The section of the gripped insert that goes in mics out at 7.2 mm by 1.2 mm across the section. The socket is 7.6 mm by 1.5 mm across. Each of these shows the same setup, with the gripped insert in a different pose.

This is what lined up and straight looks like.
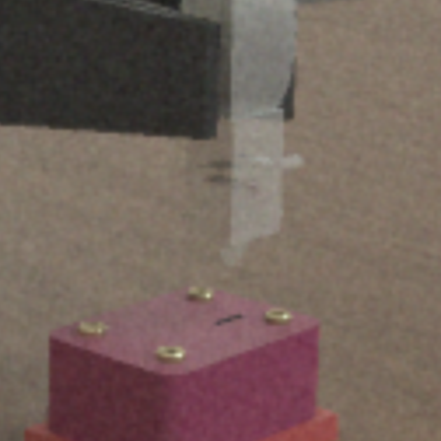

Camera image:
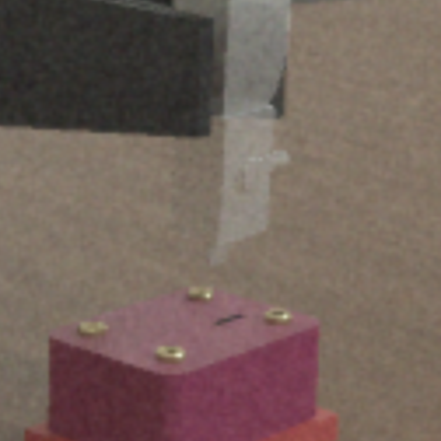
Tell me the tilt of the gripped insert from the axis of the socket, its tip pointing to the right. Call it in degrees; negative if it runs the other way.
-2
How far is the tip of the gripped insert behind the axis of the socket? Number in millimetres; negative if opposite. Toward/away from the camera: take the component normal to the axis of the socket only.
-5
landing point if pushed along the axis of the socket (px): (214, 329)
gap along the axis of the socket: 10 mm

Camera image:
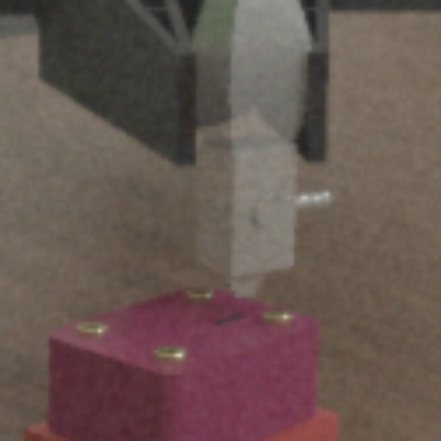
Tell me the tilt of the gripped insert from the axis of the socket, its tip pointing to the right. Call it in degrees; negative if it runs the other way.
0
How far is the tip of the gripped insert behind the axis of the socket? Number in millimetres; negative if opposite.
+3
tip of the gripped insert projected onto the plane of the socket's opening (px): (243, 314)
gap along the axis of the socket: 3 mm

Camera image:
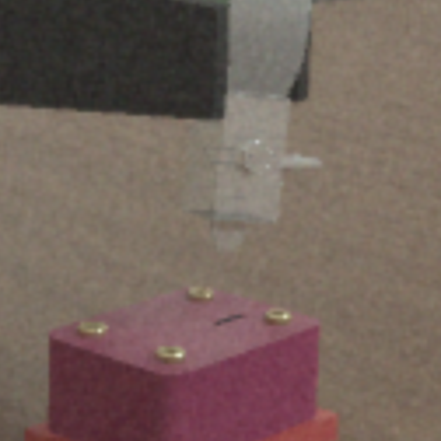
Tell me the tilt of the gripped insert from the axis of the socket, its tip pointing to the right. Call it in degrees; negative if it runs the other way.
-5
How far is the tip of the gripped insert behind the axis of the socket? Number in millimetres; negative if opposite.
+2
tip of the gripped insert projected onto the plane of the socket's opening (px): (223, 313)
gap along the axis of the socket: 10 mm

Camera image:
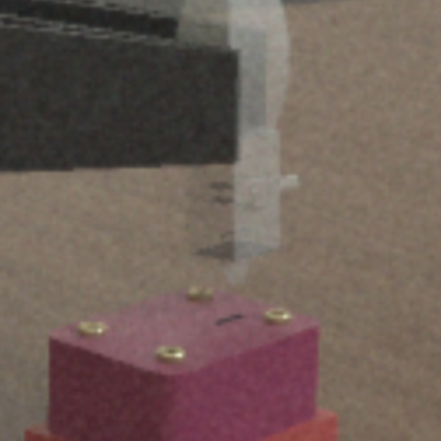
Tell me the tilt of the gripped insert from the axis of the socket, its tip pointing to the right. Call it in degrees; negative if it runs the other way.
+2
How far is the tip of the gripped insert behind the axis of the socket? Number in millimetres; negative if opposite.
+9
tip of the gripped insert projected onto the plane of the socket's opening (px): (234, 300)
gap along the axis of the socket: 3 mm

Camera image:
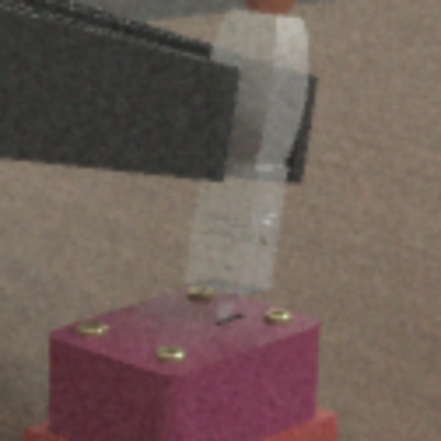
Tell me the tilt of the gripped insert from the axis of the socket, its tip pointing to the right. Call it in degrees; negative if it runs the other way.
-7
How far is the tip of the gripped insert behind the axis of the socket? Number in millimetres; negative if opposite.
-2
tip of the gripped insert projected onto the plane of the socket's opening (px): (222, 323)
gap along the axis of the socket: 0 mm

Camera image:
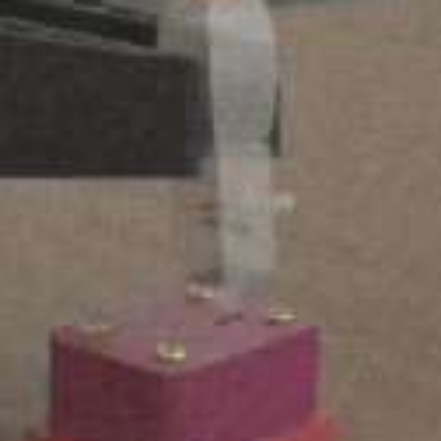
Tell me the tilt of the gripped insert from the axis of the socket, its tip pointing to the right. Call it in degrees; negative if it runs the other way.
+4
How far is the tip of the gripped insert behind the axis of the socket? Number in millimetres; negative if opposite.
-10
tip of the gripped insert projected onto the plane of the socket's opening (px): (226, 339)
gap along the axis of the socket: 5 mm

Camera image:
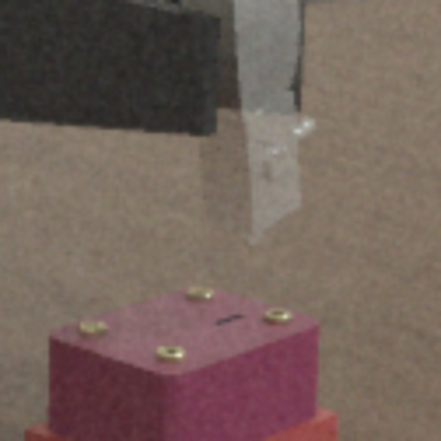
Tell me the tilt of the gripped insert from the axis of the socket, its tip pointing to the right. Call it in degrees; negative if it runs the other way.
+5
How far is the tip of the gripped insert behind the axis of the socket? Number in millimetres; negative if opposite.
+2
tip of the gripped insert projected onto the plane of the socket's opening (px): (253, 316)
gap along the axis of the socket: 12 mm
